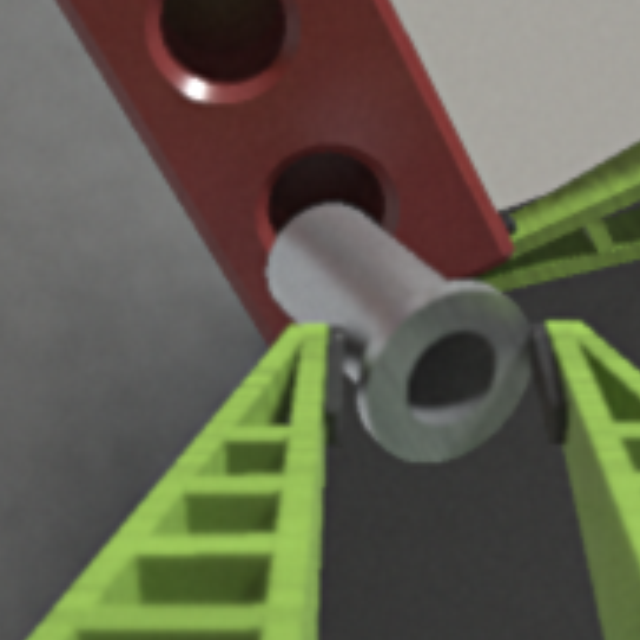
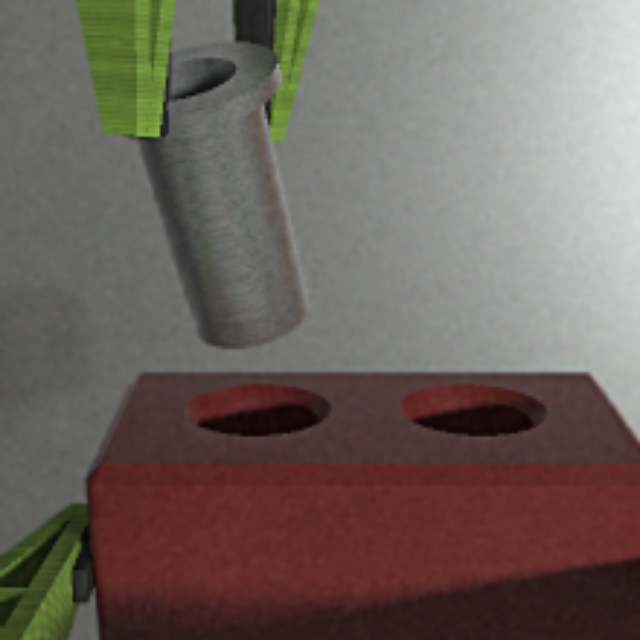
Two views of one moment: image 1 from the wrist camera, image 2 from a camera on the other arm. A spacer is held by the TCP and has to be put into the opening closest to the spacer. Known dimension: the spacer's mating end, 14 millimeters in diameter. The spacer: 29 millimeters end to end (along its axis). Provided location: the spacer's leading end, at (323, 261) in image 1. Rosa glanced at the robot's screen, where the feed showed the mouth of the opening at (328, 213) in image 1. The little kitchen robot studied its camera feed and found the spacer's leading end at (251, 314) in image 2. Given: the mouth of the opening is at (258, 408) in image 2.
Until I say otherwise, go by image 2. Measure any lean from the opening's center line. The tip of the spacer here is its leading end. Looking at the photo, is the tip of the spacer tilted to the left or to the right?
To the right.
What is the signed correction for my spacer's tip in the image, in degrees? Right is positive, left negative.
-12.0°
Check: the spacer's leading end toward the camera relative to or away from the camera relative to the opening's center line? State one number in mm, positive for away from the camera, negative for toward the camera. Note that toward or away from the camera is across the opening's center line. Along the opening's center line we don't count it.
2.2
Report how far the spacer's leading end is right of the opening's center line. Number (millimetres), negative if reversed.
-0.5
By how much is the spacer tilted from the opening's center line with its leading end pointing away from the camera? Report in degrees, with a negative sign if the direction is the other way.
16.4
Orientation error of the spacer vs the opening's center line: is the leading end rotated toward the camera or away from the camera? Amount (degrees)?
Away, 16.4°
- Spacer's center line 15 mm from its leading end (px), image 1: (384, 316)
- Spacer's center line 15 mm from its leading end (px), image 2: (221, 201)
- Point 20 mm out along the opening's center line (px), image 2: (254, 244)
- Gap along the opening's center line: 11.1 mm
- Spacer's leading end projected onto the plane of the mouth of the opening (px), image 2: (253, 402)
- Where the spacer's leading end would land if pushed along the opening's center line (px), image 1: (314, 225)
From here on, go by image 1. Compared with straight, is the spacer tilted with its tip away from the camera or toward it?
It's tilted with its tip toward the camera.
